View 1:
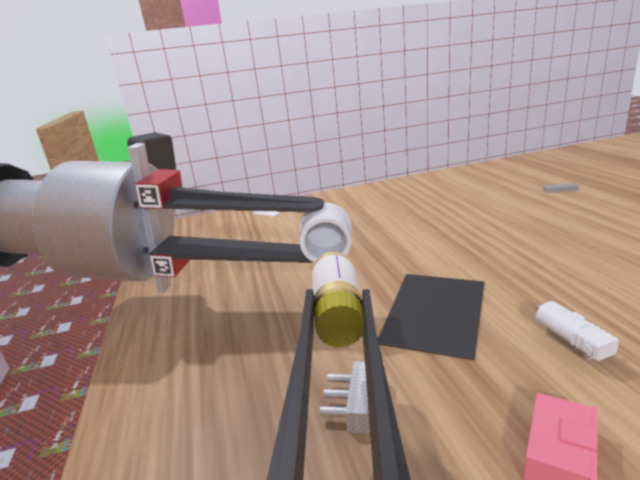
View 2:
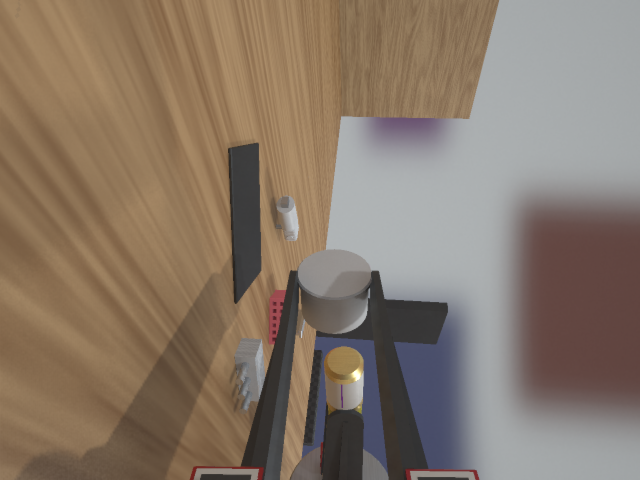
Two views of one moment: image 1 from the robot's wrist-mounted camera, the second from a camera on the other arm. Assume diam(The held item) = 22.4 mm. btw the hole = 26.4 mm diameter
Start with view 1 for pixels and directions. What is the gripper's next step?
Swing the held item's tail end 2° left, pivoting on its leading end. Shift the held item 4.0 mm left and 5.3 mm away from the camera. Then guide it straight in.

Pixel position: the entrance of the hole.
(325, 242)

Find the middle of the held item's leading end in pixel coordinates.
(333, 269)

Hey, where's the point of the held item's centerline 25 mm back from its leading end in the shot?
(336, 293)

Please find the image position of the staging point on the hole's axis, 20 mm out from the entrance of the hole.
(325, 256)

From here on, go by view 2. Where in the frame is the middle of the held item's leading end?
(343, 360)

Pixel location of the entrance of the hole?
(334, 308)

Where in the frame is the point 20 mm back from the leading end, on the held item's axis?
(344, 381)

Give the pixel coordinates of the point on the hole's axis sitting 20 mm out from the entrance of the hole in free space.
(334, 335)

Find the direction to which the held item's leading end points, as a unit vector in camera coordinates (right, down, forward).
[-0.04, -0.78, -0.63]

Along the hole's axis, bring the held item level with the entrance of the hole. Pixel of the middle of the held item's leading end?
(345, 302)

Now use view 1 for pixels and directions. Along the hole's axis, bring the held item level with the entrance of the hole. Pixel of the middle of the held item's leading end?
(331, 234)
